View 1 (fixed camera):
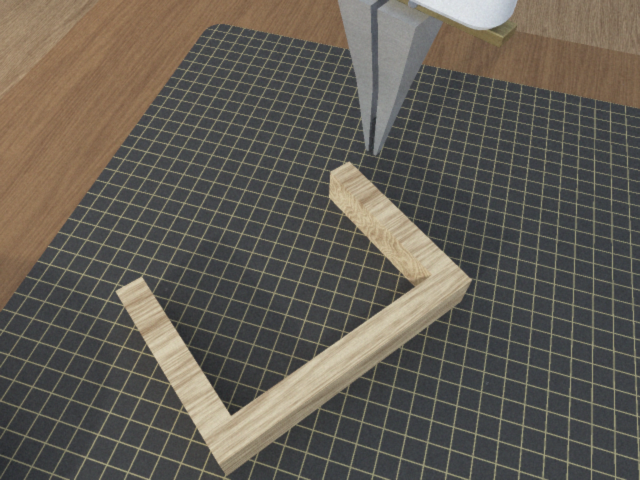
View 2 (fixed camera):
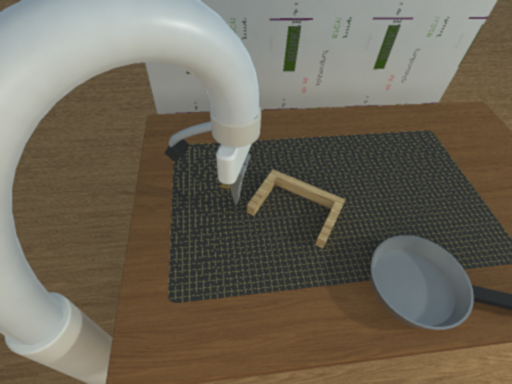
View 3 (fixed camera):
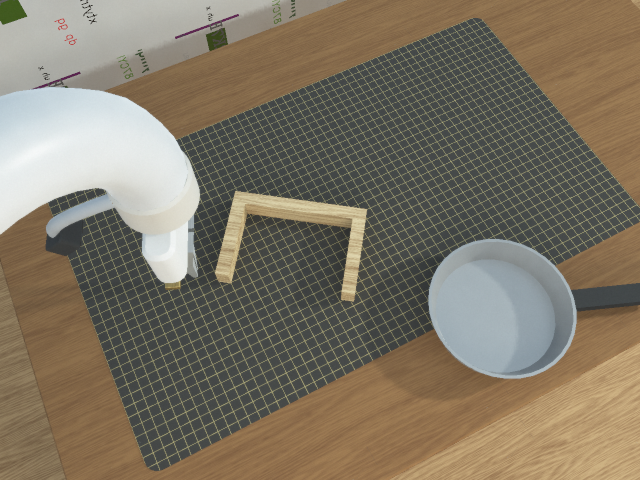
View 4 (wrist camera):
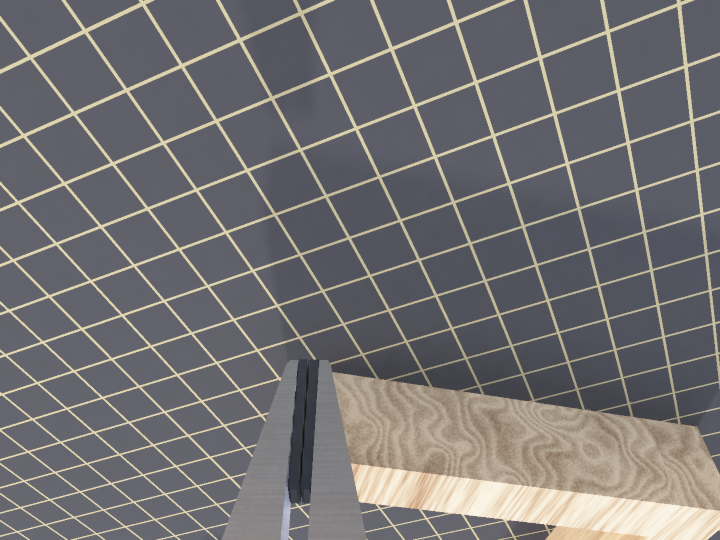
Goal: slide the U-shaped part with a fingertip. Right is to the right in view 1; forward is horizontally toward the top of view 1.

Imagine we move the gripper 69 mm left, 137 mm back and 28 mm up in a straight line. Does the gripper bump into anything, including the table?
Yes.
